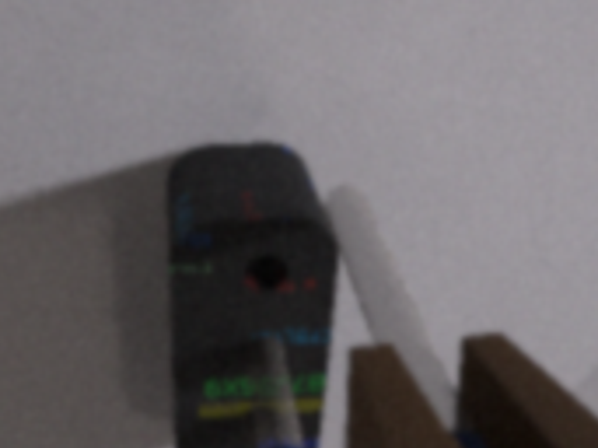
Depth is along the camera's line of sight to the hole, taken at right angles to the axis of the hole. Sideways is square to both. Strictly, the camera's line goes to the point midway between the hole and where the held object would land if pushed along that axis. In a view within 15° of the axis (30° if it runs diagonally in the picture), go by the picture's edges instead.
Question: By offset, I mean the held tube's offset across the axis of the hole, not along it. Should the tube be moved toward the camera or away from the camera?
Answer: away from the camera
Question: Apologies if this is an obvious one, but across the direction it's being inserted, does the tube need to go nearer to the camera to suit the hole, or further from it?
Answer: further
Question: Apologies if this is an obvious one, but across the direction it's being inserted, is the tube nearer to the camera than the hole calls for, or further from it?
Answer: nearer
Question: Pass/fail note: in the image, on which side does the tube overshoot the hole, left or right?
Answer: Right
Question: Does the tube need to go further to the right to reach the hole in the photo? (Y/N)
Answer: N
